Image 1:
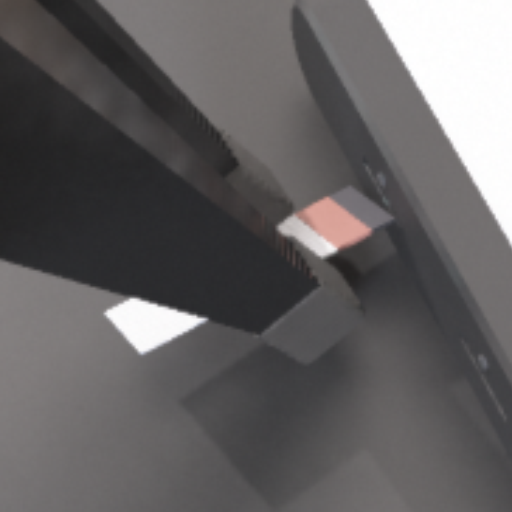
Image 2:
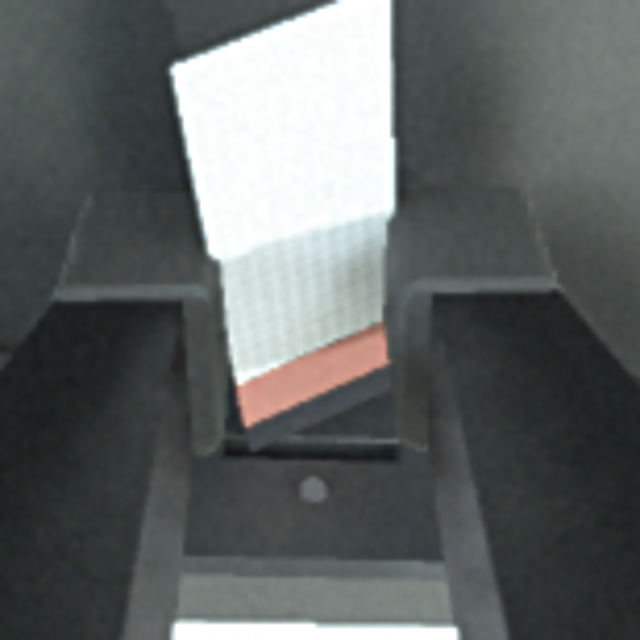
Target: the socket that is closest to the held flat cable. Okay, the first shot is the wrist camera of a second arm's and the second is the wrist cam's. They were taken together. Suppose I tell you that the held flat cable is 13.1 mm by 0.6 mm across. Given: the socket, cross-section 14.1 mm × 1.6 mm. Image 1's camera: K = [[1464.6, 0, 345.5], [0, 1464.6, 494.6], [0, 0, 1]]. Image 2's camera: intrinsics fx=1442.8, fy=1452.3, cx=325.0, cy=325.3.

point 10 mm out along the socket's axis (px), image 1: [321, 219]
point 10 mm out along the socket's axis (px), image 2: [324, 375]
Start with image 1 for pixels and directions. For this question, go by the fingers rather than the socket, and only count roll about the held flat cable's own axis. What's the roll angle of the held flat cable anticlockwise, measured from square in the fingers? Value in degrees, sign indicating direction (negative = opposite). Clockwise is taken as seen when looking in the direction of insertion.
+24
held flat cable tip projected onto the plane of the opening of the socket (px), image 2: [322, 425]
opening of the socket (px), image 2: [311, 448]
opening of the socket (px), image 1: [383, 195]
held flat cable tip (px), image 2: [324, 415]
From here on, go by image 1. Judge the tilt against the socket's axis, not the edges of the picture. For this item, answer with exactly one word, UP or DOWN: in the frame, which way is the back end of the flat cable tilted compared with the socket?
DOWN
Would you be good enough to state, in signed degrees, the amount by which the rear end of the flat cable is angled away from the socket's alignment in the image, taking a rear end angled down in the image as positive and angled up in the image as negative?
+6°
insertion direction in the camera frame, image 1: [0.92, -0.38, 0.13]
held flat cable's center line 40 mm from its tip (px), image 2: [284, 56]
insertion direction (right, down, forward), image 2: [-0.10, 0.60, 0.79]
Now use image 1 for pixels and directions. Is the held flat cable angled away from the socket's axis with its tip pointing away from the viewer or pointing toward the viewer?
away
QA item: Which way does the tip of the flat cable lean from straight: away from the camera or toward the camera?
The tip leans 7° away from the camera.
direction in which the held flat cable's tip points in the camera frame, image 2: [0.06, 0.56, 0.83]
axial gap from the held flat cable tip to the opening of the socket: 1.4 mm
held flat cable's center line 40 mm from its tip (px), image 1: [136, 325]
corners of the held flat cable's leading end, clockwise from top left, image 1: [350, 185], [394, 218], [395, 221], [350, 189]
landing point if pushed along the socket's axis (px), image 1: [381, 199]
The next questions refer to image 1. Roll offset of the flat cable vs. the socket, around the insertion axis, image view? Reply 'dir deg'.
ccw 24
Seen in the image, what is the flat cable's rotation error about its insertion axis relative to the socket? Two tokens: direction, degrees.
anticlockwise 24
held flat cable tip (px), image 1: [372, 203]
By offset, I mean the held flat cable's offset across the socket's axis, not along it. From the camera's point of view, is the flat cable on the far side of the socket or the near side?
The far side
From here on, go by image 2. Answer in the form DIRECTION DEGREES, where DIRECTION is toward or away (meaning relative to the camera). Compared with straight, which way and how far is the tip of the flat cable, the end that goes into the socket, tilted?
away 4
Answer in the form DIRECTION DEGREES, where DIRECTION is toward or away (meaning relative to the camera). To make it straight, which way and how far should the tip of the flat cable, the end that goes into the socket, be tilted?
toward 4
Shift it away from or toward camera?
Toward
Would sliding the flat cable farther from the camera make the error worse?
Yes
